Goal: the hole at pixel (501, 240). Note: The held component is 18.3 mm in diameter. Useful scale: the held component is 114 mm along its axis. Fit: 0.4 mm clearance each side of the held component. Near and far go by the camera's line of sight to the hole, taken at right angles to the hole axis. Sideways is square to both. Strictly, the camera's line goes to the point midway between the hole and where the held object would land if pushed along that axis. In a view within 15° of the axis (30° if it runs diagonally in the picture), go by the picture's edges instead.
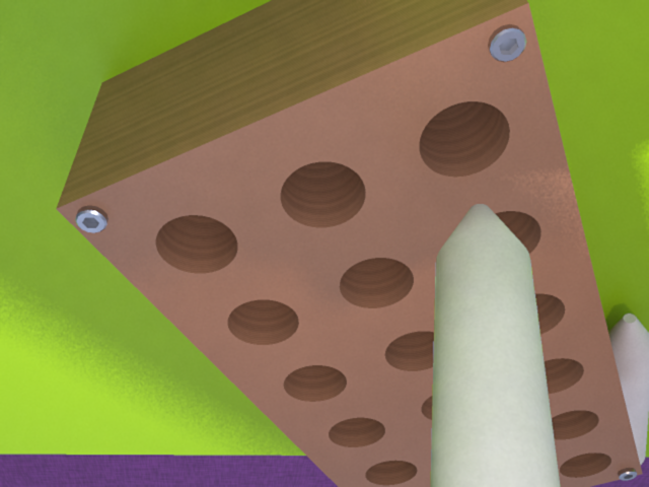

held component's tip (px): (479, 211)
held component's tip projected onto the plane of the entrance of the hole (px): (472, 190)
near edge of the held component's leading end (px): (477, 204)
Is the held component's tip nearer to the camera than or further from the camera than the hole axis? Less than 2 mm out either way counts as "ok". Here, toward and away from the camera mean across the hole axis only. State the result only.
nearer
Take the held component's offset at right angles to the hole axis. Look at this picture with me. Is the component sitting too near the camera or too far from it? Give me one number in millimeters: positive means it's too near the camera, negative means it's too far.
+19 mm
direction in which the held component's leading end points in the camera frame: [0.14, -0.67, 0.73]
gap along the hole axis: 7 mm
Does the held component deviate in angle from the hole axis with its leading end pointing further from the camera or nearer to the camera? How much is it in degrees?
5.8 degrees further
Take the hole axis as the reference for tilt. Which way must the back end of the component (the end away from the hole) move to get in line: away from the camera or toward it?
Away from the camera
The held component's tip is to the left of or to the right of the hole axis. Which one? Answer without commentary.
left
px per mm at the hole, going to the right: 4.3
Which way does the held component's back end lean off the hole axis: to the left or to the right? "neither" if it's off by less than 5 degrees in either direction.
left
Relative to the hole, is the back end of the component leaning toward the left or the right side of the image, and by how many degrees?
Toward the left side, 9.9 degrees
